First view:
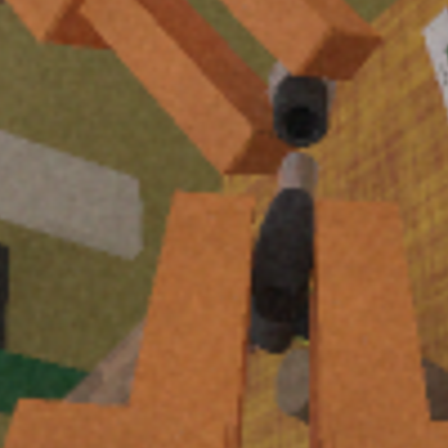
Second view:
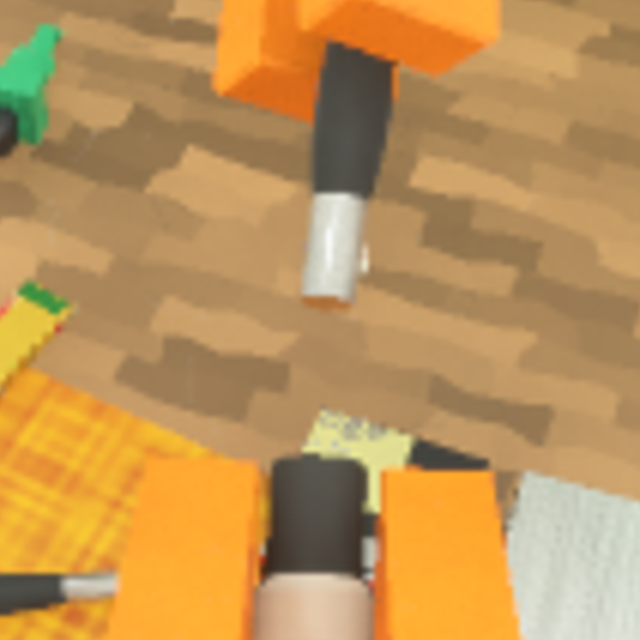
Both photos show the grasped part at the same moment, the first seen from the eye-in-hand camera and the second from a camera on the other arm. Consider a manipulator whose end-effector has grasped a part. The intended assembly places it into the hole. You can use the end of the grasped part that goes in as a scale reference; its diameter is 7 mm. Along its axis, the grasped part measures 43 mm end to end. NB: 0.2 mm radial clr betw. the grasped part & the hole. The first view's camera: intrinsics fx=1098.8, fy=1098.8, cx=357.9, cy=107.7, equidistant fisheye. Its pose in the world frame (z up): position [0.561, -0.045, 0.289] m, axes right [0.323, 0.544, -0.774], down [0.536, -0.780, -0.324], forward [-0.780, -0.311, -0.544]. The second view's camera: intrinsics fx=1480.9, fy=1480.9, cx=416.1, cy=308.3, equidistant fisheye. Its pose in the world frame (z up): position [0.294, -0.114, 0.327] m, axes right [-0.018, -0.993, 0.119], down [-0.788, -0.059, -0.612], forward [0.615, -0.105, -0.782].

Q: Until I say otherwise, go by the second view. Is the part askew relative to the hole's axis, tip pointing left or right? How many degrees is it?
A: 5 degrees left
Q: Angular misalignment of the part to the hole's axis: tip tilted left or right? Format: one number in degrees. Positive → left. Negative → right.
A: 5
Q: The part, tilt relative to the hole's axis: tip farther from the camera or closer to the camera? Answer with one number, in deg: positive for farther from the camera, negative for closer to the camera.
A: 2
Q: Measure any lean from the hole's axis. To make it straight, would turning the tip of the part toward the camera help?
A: Yes
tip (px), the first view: [300, 167]
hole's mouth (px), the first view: [301, 122]
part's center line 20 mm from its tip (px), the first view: [289, 225]
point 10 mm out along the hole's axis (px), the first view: [300, 143]
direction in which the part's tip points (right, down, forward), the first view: [0.04, -0.44, 0.90]
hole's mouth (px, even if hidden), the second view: [319, 464]
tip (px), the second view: [326, 303]
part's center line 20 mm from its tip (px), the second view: [347, 152]
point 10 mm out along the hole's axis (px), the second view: [322, 383]
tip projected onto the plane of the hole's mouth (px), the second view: [319, 464]
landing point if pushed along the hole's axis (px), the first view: [301, 123]
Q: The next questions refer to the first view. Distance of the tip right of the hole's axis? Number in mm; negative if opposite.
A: 0
